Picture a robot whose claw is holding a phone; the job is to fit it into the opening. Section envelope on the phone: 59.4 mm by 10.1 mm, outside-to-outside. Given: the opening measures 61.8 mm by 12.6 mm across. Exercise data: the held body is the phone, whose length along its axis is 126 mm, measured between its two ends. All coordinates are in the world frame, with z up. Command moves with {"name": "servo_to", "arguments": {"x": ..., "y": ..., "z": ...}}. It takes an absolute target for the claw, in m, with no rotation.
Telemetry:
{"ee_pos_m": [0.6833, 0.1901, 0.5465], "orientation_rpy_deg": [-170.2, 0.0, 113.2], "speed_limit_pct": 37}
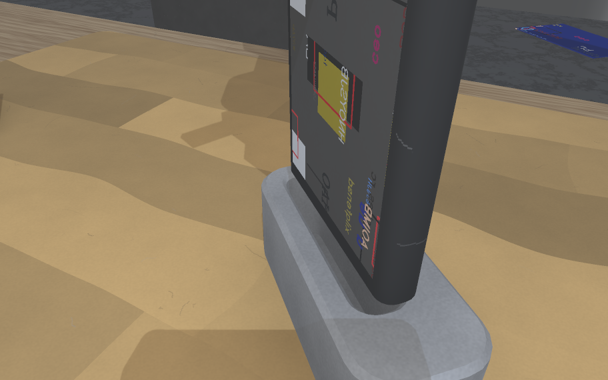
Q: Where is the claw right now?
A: [0.6833, 0.1901, 0.5465]

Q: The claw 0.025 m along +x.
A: {"name": "servo_to", "arguments": {"x": 0.7083, "y": 0.1901, "z": 0.5465}}
